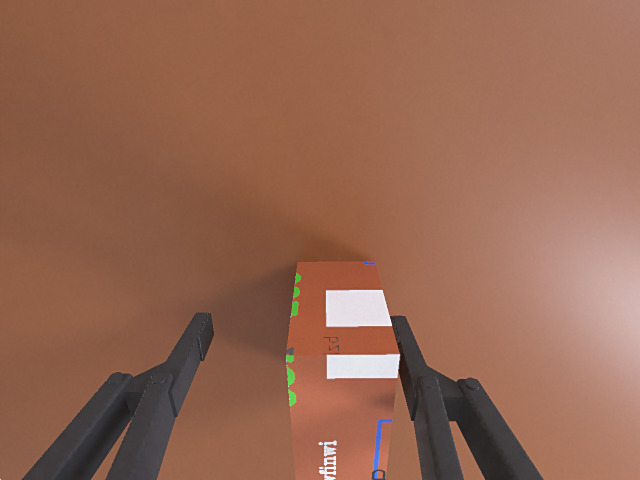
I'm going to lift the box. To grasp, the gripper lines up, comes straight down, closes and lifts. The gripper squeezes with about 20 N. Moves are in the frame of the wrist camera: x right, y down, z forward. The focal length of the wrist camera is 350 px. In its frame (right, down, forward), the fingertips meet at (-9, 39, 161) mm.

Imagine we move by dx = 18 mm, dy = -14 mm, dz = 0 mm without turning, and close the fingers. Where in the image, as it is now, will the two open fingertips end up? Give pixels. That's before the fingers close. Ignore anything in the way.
(252, 293) and (428, 296)

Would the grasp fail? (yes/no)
no

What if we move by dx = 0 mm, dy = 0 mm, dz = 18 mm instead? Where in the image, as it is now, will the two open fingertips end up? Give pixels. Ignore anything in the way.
(223, 315) and (381, 317)

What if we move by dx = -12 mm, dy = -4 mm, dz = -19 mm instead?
(169, 325) and (369, 328)

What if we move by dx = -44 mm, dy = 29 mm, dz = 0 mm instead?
(117, 387) and (293, 390)

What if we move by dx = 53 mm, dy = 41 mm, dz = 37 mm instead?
(326, 380) and (469, 382)
